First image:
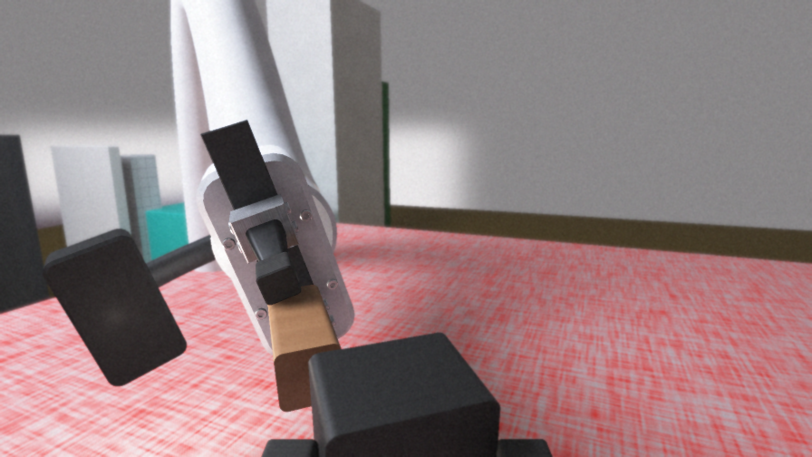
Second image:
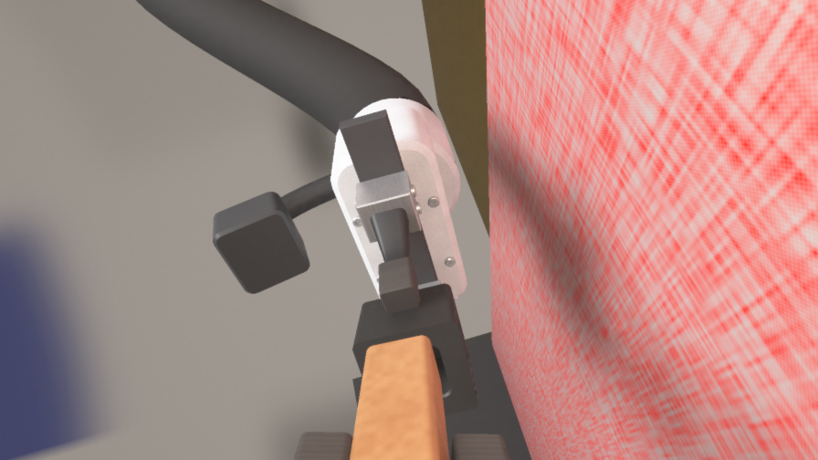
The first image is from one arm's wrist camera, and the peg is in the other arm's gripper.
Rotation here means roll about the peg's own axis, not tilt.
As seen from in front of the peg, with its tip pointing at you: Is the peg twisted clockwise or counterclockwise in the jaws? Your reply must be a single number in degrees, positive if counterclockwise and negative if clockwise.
-15
